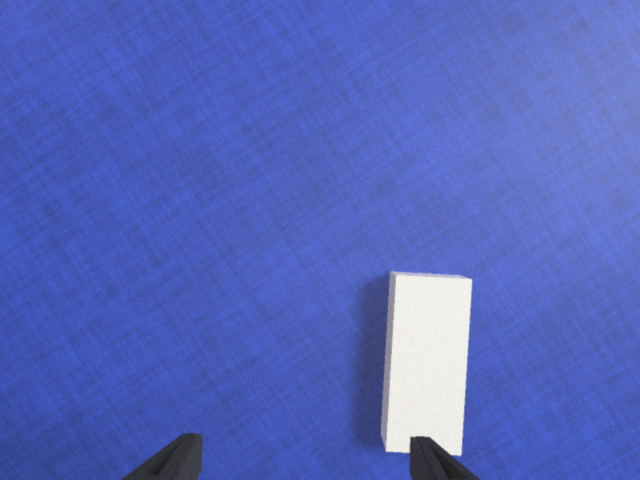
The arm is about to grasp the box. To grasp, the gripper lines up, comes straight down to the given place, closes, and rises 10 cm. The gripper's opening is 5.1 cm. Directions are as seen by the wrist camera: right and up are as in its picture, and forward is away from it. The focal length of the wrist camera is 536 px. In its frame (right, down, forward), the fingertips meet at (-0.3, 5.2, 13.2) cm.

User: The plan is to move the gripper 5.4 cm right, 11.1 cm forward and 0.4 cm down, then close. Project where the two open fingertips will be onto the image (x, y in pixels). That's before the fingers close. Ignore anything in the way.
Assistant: (374, 364) and (487, 365)

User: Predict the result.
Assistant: It's held firmly, and lifts cleanly.
